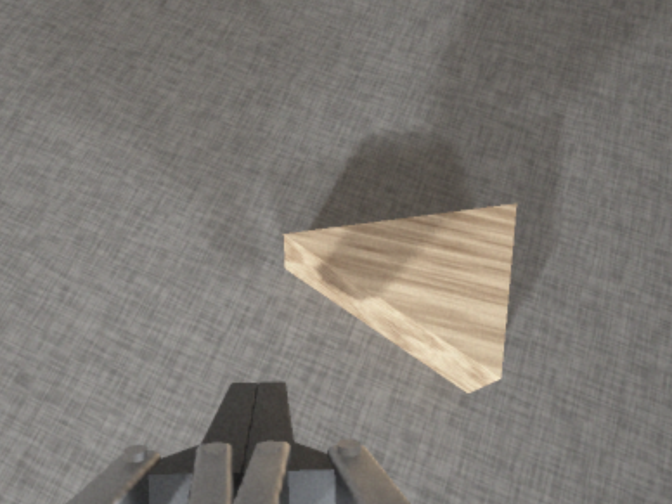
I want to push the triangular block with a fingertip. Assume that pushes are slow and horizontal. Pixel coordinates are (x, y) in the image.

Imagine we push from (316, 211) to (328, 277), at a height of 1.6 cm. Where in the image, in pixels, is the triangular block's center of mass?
(420, 284)

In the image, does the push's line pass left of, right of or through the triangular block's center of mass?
Left of it

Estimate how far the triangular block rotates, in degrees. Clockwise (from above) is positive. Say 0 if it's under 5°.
-32
